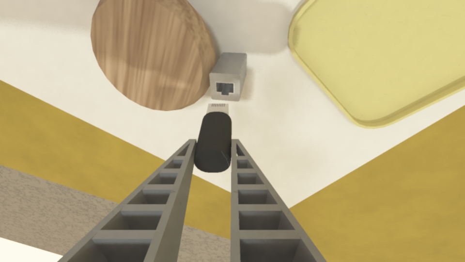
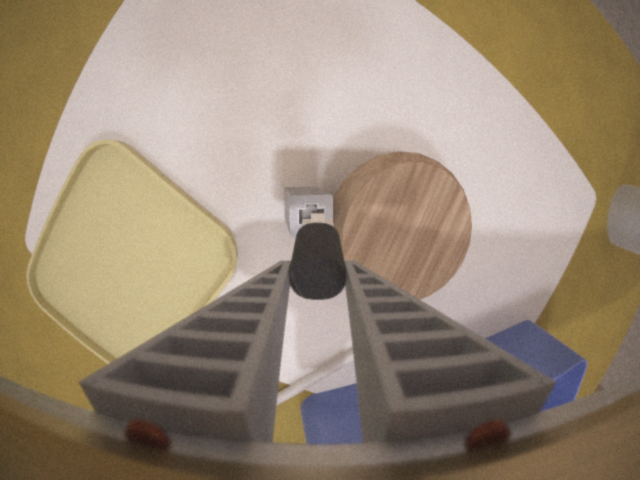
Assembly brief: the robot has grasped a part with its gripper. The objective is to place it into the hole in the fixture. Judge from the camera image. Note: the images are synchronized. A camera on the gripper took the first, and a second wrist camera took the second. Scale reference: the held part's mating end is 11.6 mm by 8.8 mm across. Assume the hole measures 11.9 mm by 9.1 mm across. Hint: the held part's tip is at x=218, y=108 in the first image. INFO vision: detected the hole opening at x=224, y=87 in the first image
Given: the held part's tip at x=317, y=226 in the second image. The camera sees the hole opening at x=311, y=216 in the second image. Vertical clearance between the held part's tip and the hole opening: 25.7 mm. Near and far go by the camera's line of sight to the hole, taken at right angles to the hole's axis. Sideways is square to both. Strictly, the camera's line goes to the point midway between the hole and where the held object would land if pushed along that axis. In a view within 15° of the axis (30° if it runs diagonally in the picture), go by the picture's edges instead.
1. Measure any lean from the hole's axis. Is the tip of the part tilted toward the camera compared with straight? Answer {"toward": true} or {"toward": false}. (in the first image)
{"toward": false}
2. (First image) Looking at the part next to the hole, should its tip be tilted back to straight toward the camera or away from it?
Its tip should be tilted back toward the camera.
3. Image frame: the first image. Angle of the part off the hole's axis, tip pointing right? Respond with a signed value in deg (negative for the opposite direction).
-7
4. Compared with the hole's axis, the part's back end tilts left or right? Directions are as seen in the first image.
right
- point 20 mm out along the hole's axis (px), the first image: x=218, y=102
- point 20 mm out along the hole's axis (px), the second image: x=318, y=225
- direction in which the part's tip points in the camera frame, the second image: [0.00, -0.33, 0.94]
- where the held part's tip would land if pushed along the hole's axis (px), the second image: x=308, y=215
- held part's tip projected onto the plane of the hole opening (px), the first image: x=226, y=88
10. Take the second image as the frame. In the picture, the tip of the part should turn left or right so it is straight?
left
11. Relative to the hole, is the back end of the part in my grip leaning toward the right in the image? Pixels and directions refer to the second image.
No
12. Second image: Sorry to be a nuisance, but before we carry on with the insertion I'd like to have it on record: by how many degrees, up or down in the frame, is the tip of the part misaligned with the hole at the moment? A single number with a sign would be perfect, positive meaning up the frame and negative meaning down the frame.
+5°
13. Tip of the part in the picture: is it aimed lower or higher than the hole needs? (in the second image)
higher
